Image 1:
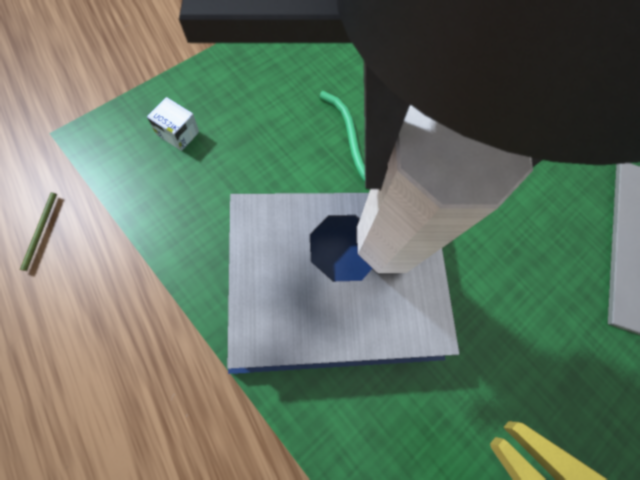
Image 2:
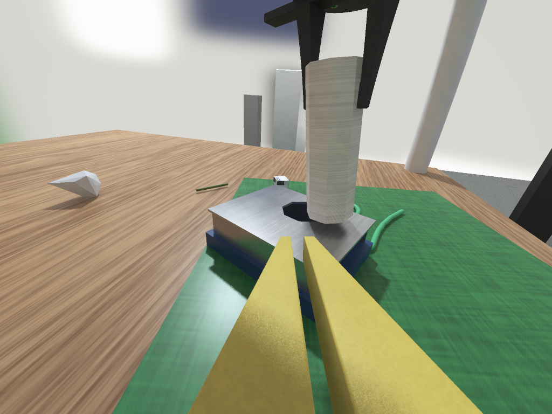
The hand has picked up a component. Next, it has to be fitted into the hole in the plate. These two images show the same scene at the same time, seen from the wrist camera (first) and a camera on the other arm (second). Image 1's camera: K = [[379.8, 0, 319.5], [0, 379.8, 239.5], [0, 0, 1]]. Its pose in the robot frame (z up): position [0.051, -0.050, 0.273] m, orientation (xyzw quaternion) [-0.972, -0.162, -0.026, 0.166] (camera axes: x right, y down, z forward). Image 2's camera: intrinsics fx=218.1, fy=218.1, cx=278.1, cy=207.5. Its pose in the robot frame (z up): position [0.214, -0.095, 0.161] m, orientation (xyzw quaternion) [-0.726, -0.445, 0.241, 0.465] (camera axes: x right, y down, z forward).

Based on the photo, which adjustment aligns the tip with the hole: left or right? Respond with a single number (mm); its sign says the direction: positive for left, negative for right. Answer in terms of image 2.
23

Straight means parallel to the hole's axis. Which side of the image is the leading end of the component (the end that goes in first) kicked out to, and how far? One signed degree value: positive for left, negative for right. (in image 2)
-7°

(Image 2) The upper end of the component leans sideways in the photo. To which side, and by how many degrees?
Left, 7°

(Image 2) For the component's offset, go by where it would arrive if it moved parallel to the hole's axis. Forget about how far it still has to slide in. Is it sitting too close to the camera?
Yes
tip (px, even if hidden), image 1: (390,240)
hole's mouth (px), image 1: (344,247)
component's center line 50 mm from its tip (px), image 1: (410,213)
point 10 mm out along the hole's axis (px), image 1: (347,241)
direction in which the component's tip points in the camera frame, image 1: [0.00, 0.24, 0.97]
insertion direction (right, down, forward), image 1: [-0.10, 0.31, 0.94]
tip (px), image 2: (328,213)
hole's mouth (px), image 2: (303,210)
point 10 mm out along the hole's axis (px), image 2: (304,201)
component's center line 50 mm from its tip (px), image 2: (331,157)
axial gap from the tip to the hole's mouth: 7 mm
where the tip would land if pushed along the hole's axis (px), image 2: (327,220)
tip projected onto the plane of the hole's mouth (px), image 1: (387,244)
